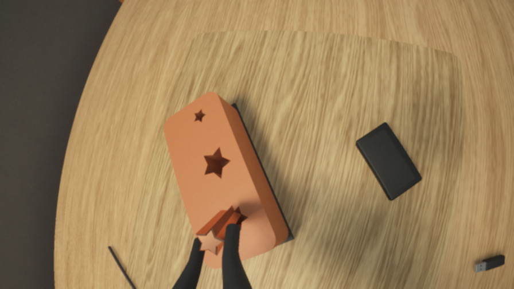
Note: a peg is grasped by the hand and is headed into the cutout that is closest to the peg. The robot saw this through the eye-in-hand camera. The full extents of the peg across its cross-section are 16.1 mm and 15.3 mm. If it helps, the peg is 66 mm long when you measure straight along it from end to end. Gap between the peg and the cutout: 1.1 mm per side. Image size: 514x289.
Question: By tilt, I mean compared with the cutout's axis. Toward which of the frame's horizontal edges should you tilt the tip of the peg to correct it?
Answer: Toward the bottom edge
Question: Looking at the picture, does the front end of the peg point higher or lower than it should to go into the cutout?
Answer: higher
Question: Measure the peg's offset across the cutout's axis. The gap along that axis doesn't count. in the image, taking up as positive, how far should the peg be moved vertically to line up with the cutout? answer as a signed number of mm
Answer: -3.0 mm
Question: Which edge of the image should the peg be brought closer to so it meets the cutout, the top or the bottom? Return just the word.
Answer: bottom
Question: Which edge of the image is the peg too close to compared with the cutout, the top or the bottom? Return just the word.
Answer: top
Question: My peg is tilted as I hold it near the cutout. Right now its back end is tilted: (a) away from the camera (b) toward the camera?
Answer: b
